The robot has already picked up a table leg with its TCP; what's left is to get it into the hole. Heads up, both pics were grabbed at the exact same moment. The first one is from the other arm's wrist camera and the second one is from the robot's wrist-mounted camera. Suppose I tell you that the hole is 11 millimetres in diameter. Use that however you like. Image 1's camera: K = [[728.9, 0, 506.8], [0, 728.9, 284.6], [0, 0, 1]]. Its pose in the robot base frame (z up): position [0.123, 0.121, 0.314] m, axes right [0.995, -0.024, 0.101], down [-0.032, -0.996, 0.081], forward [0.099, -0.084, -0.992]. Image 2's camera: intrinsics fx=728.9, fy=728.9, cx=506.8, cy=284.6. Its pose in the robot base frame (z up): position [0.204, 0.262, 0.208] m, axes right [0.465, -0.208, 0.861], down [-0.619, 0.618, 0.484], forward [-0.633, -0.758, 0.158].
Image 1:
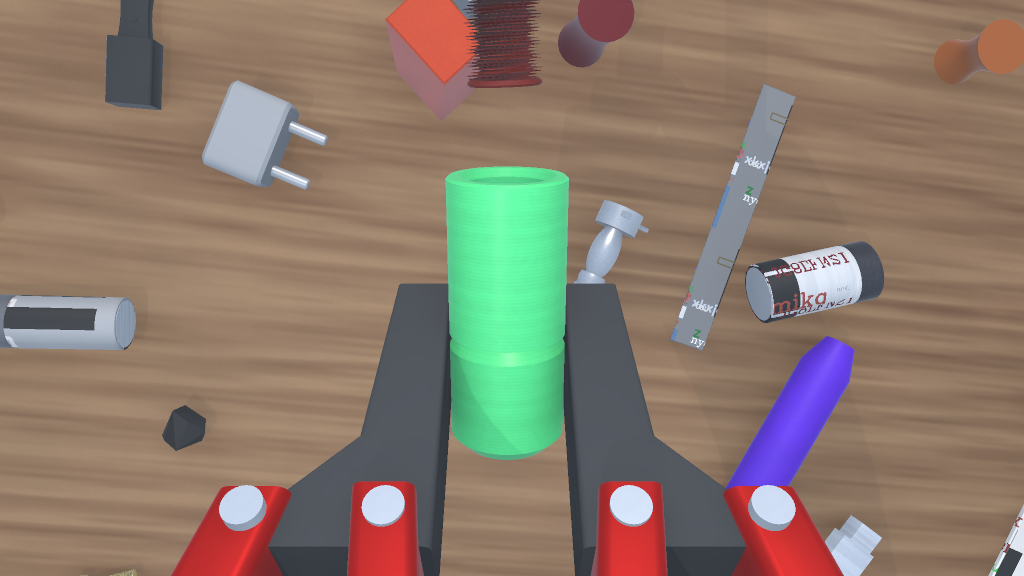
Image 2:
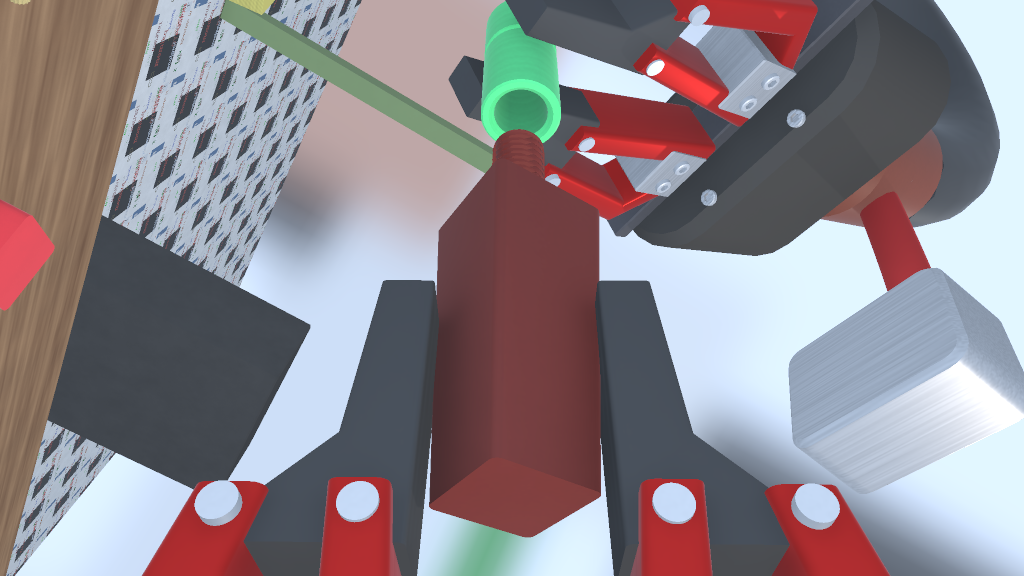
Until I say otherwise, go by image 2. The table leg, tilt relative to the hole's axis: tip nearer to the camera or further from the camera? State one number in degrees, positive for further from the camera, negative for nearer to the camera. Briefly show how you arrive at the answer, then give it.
If it were straight, the table leg would be seen about 35° from end-on
It's seen about 37° from end-on
Its rear end leans 37 - 35 = 2° further from the camera, so its tip points nearer to the camera
Answer: -2
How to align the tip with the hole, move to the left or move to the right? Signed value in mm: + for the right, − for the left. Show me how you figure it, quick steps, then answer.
Tip at [518, 149], hole at [520, 116]
Gap along the axis ≈ 11.4 mm
Pushed straight in, it lands at [518, 116]
Its miss has a component of 2.3 px to the left
Scale that way ≈ 4.92 px/mm
Offset = 2.3 / 4.92 = 0.5 mm
Answer: 0.5
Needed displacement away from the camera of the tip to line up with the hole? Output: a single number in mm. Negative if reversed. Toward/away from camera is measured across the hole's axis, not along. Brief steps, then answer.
Image 2: tip at [518, 149], hole at [520, 116]
Image 1: tip at [504, 85], hole at [507, 175]
Let g be the gap along the axis, d the offset away from image 2's camera, and s the offset to the right in image 2
s ≈ -0.5 mm
In image 2 it looks 6.1 mm out along the axis: 0.53 g + 0.85 d = 6.1
In image 1 it looks 11.3 mm out along the axis: 0.99 g - 0.09 d - 0.13 s = 11.3
Solving: g = 11.4 mm, d = 0.1 mm
Answer: -0.1
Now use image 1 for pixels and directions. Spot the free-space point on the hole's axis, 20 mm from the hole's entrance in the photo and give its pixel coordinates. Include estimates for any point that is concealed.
[507, 13]
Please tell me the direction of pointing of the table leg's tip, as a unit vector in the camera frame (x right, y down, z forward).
[0.04, 0.95, 0.32]
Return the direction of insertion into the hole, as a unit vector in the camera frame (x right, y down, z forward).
[0.00, 0.95, 0.30]
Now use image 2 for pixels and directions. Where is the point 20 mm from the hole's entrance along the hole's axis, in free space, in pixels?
[521, 176]
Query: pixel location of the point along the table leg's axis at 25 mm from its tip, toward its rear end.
[517, 239]
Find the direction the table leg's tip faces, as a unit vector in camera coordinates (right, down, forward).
[0.02, -0.74, 0.68]
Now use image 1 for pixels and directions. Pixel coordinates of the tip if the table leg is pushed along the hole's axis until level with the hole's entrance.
[505, 174]
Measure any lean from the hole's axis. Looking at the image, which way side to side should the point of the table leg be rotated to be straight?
Left
